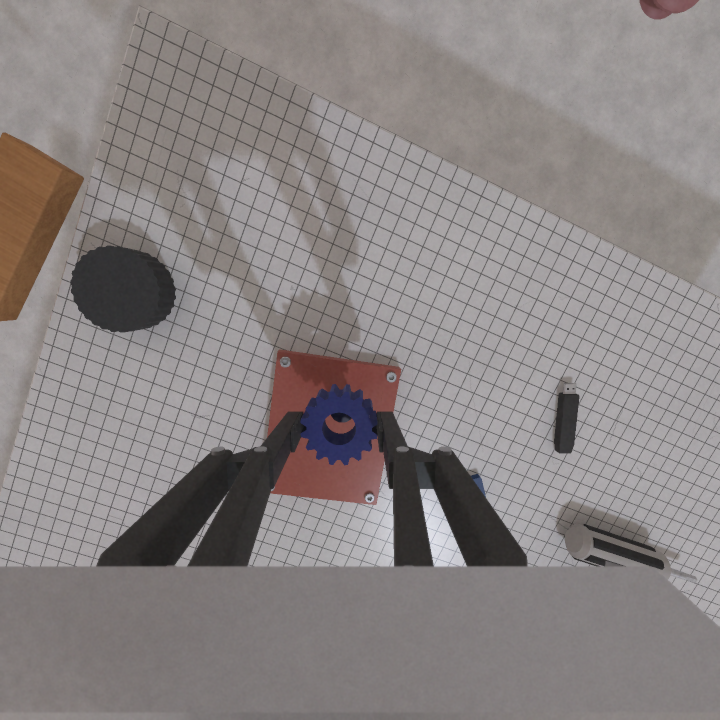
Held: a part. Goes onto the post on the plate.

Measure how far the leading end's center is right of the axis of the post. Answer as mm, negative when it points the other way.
-1

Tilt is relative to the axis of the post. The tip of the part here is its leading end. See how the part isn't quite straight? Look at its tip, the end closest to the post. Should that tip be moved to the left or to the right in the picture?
Left

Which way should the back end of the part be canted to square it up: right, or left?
It should be canted right.

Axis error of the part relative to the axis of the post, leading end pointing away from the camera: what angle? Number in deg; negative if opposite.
1.5
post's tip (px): [342, 411]
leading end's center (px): [340, 418]
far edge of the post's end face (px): [342, 422]
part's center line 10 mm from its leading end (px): [339, 425]
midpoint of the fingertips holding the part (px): [340, 420]
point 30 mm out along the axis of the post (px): [343, 431]
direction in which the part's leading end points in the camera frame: [0.00, -0.16, 0.99]
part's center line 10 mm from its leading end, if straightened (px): [340, 425]
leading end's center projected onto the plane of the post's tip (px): [340, 410]
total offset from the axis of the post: 1 mm
